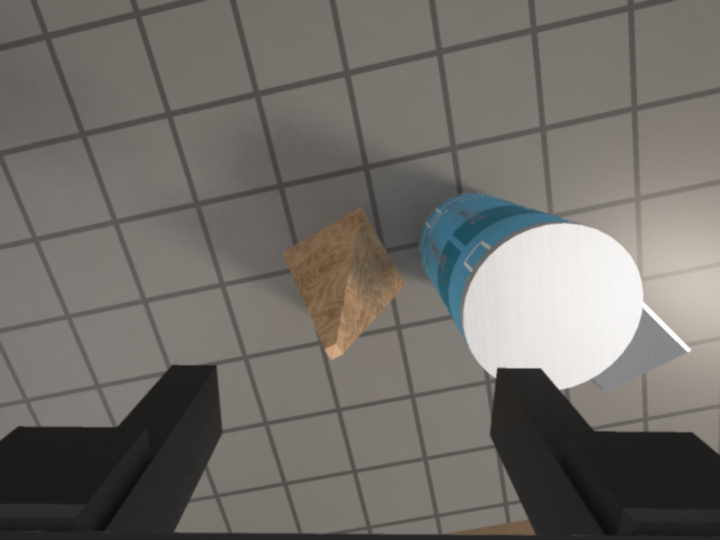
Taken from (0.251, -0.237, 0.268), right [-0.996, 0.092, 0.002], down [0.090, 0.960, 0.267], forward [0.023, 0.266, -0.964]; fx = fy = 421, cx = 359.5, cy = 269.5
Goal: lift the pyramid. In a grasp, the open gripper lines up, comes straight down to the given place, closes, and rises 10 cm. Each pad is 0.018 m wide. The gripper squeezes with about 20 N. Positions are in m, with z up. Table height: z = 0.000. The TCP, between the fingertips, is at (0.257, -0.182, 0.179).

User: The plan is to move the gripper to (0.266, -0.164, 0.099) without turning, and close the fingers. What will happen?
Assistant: It's held firmly, and lifts cleanly.

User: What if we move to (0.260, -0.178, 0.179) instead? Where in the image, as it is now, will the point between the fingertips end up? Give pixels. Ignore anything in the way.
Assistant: (344, 410)
